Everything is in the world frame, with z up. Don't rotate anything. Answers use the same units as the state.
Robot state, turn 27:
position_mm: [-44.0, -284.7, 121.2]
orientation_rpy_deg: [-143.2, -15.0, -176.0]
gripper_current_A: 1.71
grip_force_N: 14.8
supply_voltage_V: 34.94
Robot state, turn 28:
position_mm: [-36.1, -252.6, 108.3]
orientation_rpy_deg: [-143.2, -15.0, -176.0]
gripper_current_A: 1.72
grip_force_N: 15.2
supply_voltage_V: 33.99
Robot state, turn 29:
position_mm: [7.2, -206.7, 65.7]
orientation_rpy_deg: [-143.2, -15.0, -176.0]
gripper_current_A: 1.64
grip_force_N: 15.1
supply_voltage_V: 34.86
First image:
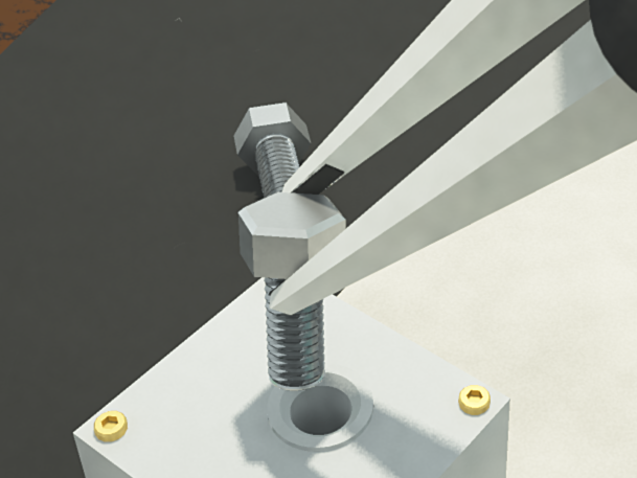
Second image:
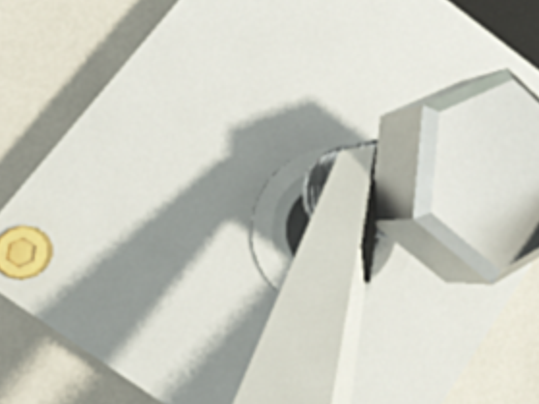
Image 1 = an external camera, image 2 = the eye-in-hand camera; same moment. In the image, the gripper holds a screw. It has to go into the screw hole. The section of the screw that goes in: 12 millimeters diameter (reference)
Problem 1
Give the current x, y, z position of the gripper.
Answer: [7.2, -206.7, 65.7]
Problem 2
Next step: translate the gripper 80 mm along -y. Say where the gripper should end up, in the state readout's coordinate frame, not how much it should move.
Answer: [7.2, -286.7, 65.7]
